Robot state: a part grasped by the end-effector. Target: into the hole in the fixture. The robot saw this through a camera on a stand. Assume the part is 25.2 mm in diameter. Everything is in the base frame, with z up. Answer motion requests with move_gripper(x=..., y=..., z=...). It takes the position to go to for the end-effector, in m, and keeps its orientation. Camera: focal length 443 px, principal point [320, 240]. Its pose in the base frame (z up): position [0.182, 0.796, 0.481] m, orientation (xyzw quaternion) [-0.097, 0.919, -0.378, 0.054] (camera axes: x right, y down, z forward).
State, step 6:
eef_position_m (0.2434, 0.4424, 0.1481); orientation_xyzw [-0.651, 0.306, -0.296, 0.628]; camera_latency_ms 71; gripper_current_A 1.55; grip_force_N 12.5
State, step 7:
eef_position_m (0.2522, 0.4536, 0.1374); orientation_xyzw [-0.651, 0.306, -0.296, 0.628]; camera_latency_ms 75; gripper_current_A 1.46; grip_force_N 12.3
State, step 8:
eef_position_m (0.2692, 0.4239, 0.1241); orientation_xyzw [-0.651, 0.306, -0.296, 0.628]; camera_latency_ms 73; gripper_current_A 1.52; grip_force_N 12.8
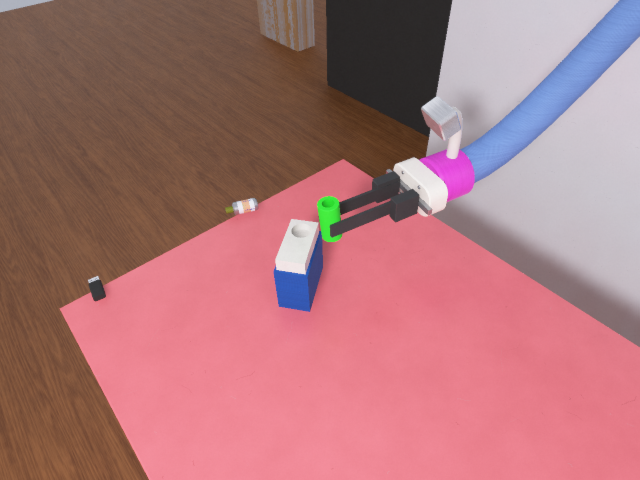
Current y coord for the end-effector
0.4239

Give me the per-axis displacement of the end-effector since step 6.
(0.0258, -0.0185, -0.0240)
